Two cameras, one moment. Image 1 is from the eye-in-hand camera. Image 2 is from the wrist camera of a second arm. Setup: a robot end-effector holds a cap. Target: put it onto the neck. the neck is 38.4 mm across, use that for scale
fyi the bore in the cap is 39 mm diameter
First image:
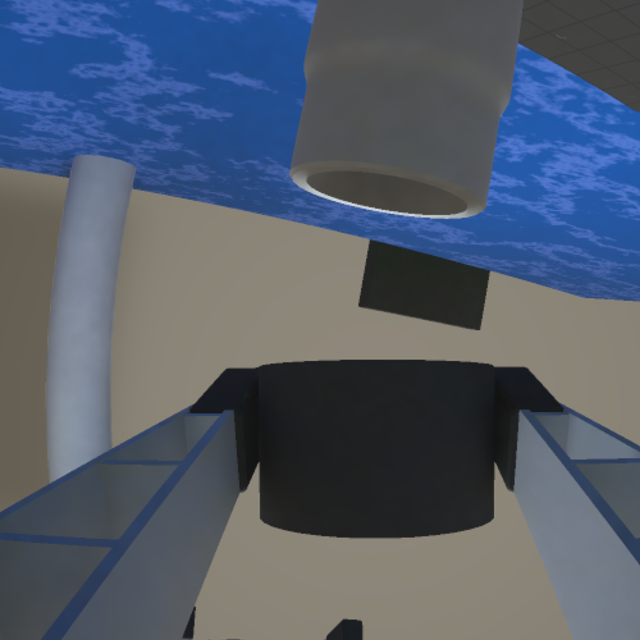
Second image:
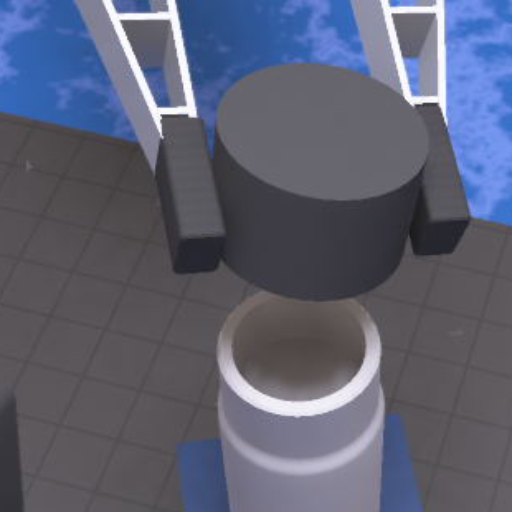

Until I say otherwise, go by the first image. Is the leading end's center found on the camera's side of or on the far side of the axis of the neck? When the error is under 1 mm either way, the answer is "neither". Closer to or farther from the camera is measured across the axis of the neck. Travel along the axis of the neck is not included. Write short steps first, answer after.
The first image: leading end at [376, 366], neck at [386, 194]
The second image: leading end at [306, 231], neck at [298, 346]
Let g be the gap along the axis, d the offset away from the first image's camera, and s the offset to the right in the first image
s ≈ 3.6 mm
In the first image it looks 31.0 mm out along the axis: 0.98 g + 0.22 d = 31.0
In the second image it looks 24.5 mm out along the axis: 0.6 g - 0.79 d + 0.15 s = 24.5
Solving: g = 32.8 mm, d = -5.4 mm
So: Camera's side
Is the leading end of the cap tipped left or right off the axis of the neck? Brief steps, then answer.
Leading end at [376, 366]
20 mm back along its center line: [376, 475]
If it were straight, that would be at [358, 472]
The difference has a component of 18.5 px right
At about 5.39 px/mm, that's 18.5 / 5.39 = 3.4 mm
Its tail end leans asin(3.4 / 20) = 10° that way, so its leading end points left
So: Left
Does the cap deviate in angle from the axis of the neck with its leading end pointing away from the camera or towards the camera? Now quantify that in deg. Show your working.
If it were straight, the cap would be seen about 92° from end-on
It's seen about 87° from end-on
Its tail end leans 92 - 87 = 5° towards the camera, so its leading end points away from the camera
So: 5 degrees away
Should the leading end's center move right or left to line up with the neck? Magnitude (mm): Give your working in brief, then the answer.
Leading end at [376, 366], neck at [386, 194]
Gap along the axis ≈ 33.0 mm
Pushed straight on, it lands at [406, 191]
Its miss has a component of 19.0 px right
Scale that way ≈ 5.3 px/mm
Offset = 19.0 / 5.3 = 3.6 mm
So: 3.6 mm left
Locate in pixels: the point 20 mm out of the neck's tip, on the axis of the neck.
[369, 295]
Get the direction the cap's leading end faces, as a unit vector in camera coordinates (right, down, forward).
[0.00, -1.00, -0.02]
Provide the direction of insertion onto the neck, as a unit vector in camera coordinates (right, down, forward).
[0.17, -0.98, -0.10]
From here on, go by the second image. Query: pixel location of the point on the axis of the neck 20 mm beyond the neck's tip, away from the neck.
[296, 291]
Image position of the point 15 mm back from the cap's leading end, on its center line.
[315, 176]
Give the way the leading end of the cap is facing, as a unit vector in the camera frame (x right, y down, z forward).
[-0.15, 0.62, 0.77]
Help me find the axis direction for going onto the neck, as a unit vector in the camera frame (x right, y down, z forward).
[0.00, 0.52, 0.85]
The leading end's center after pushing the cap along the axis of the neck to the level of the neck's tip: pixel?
[308, 324]
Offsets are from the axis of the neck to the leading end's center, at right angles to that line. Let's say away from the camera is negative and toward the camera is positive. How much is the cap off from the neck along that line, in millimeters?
-6.1 mm
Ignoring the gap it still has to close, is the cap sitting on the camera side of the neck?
No
